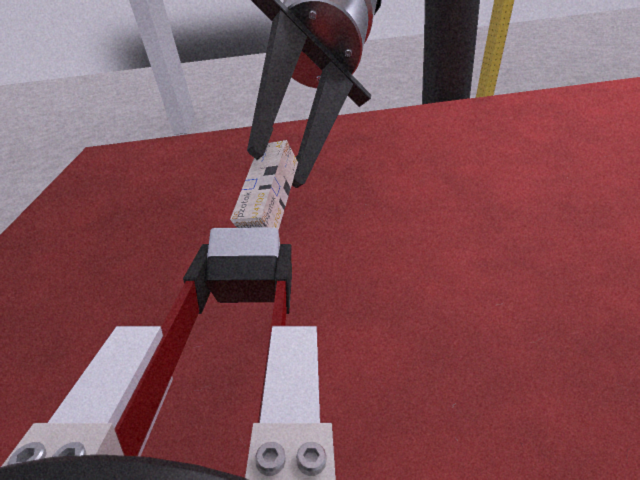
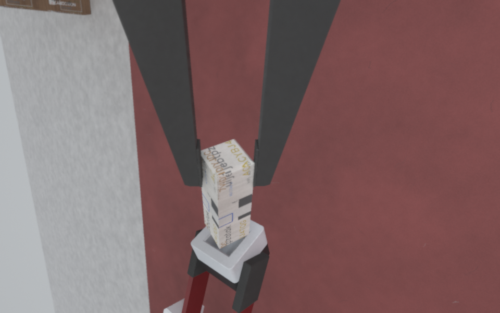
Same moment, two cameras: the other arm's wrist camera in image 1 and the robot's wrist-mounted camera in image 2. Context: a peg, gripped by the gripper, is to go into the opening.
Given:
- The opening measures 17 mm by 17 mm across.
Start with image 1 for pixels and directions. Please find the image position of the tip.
[252, 231]
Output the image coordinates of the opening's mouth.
[248, 242]
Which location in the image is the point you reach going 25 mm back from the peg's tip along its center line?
[266, 191]
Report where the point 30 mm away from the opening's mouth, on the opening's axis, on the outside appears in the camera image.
[251, 189]
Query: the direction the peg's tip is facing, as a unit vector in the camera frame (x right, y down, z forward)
[-0.20, 0.82, -0.53]
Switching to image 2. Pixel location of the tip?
[226, 230]
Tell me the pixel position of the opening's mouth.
[227, 235]
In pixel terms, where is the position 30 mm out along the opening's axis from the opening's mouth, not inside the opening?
[213, 197]
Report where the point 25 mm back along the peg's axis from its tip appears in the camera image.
[226, 199]
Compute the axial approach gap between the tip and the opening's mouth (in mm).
6 mm
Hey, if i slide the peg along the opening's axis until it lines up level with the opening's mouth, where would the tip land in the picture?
[229, 237]
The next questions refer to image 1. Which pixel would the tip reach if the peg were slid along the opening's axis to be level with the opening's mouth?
[252, 242]
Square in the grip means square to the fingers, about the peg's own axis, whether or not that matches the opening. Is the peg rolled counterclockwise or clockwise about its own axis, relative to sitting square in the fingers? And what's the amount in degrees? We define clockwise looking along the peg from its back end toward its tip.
Counterclockwise, 28 deg
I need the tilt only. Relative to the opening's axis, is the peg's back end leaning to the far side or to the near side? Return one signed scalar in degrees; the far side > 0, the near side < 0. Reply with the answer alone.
3
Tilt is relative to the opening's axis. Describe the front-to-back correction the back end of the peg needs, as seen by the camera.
Leaning toward the camera
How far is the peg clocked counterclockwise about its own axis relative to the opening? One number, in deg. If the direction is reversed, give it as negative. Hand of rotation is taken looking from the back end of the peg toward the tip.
-22
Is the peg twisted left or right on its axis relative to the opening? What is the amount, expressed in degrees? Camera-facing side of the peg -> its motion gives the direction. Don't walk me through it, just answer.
Left, 22 deg
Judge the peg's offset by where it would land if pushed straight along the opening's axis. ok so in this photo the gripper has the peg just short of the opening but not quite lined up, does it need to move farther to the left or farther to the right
farther to the left
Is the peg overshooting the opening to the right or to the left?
right
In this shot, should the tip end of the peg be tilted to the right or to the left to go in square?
It should be tilted to the right.
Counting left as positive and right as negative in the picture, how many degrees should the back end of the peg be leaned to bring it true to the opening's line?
13°
